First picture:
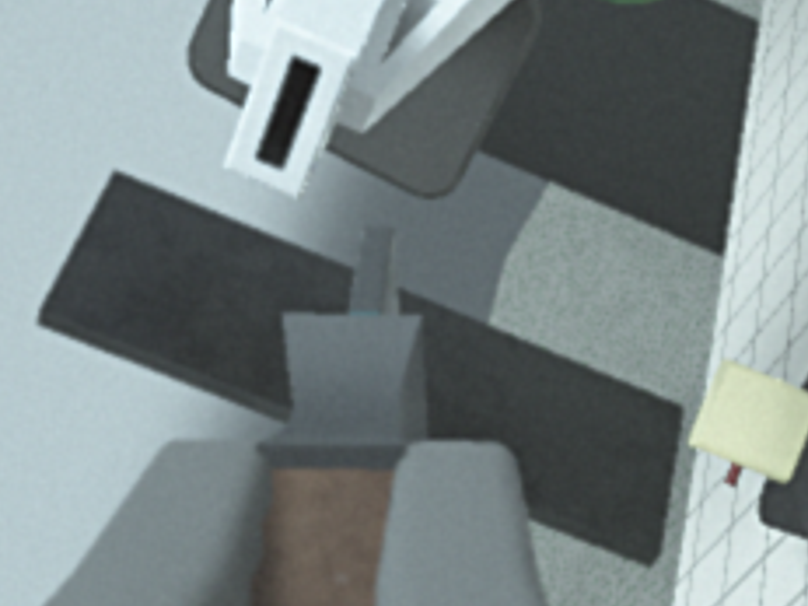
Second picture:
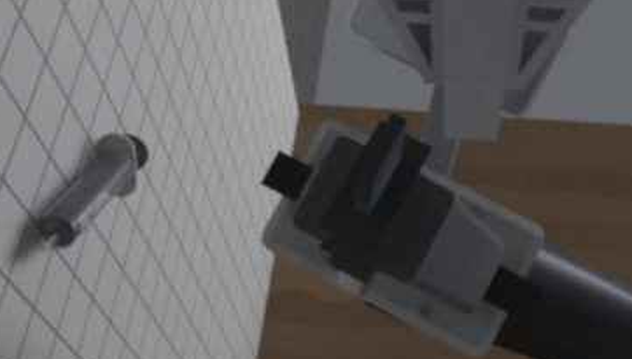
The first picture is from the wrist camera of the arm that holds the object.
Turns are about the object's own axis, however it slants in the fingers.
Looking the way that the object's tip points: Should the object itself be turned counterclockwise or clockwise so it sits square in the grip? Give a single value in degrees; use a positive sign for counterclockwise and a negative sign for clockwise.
0
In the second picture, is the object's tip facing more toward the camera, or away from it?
toward
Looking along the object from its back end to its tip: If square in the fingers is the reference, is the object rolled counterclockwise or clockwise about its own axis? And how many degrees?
0 degrees
